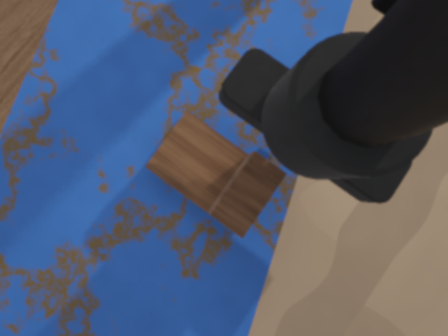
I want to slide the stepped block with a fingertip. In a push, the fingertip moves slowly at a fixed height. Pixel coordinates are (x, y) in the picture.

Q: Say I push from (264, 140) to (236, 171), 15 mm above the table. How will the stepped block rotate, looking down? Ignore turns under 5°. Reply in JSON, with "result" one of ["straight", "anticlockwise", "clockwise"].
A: {"result": "straight"}
